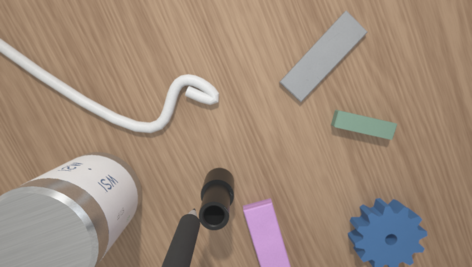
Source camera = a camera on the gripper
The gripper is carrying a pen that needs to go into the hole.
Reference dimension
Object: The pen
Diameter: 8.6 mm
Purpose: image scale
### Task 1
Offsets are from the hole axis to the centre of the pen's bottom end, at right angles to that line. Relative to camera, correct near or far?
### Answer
Far
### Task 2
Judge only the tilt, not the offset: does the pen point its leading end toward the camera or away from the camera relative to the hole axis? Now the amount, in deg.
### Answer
toward, 1 deg
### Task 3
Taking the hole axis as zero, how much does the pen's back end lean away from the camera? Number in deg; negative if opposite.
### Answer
1
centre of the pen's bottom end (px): (194, 209)
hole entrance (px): (213, 216)
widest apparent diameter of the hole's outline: 21 px
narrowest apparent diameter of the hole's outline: 19 px
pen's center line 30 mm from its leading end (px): (182, 247)
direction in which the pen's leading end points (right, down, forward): [0.02, -0.19, 0.98]
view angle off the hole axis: 26 deg
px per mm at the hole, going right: 2.2
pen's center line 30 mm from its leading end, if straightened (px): (182, 246)
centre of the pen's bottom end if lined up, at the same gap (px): (213, 217)
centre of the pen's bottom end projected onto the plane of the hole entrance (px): (194, 208)
